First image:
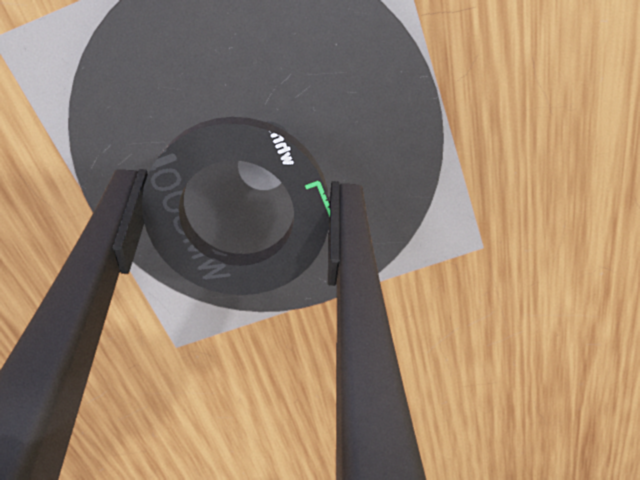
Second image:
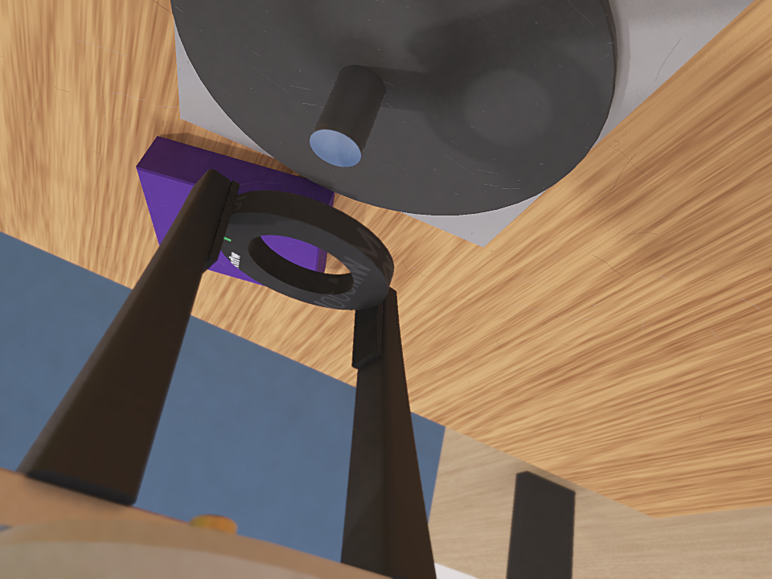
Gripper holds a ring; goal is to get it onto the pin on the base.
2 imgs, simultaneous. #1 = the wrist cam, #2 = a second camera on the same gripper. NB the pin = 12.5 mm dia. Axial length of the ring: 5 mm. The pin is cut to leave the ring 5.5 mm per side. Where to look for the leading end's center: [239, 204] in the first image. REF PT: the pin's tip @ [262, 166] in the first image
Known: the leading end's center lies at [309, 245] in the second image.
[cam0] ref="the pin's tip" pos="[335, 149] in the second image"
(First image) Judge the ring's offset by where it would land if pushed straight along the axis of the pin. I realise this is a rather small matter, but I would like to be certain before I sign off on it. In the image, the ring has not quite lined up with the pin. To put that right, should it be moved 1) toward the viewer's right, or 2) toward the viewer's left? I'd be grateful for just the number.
1

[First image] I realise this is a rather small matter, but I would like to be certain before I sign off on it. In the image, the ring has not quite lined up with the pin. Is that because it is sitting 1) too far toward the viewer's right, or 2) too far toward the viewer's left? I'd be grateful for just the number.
2

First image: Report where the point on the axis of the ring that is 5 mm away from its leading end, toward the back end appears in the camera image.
[236, 214]

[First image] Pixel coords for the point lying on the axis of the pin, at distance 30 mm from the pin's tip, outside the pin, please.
[251, 215]

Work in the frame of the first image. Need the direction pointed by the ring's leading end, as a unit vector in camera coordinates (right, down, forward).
[-0.02, -0.44, 0.90]

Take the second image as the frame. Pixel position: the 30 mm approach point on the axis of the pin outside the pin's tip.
[290, 258]

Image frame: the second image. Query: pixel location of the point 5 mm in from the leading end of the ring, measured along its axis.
[301, 265]

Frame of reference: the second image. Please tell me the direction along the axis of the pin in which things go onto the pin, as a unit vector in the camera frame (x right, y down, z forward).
[0.28, -0.87, 0.41]

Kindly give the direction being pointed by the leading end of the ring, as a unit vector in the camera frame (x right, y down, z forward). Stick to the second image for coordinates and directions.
[0.28, -0.86, 0.42]

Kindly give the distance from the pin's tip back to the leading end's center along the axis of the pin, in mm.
24.9 mm

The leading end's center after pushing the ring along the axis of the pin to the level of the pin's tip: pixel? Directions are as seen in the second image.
[345, 156]

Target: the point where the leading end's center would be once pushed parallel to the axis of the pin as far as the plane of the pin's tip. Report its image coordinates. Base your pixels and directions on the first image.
[251, 166]

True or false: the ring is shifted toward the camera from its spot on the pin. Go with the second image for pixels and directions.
False

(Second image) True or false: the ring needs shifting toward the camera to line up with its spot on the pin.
True
